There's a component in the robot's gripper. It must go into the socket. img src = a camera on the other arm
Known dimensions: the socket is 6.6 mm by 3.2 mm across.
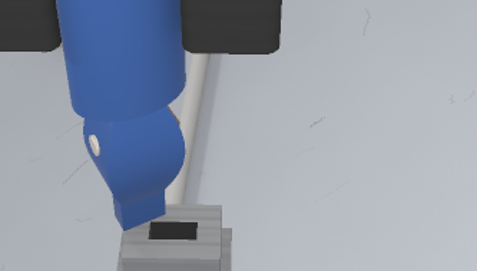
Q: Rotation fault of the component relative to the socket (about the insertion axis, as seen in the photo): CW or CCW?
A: CCW
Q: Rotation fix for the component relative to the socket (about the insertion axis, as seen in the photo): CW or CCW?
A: CW
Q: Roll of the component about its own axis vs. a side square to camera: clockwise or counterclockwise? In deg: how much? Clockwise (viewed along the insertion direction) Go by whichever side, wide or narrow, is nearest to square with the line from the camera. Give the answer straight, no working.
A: Counterclockwise, 21°
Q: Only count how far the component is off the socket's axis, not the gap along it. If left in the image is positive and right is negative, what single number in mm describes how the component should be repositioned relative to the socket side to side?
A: -4.4 mm
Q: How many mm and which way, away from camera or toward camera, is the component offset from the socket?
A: 1.8 mm away from the camera.
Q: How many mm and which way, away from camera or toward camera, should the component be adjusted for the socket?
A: 1.8 mm toward the camera.
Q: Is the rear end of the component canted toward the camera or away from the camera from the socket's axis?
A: Toward
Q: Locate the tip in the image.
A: [140, 215]
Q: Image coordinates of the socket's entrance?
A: [173, 230]
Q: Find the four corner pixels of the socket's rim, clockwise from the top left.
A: [150, 221], [197, 222], [196, 239], [148, 239]
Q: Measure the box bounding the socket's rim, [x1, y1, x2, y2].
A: [148, 221, 197, 239]
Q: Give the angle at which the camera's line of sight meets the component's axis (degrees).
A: 40°
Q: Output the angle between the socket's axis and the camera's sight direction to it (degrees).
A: 41°
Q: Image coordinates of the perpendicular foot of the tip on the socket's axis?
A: [172, 223]
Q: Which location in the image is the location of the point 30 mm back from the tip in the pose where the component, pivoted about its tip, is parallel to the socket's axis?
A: [126, 41]
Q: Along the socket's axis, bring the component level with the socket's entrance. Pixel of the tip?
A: [141, 223]
